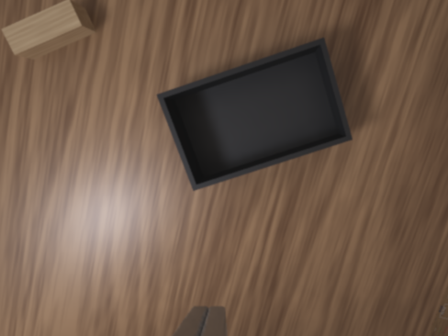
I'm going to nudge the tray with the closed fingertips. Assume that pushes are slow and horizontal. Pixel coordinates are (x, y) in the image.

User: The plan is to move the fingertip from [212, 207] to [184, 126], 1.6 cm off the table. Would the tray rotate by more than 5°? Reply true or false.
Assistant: true
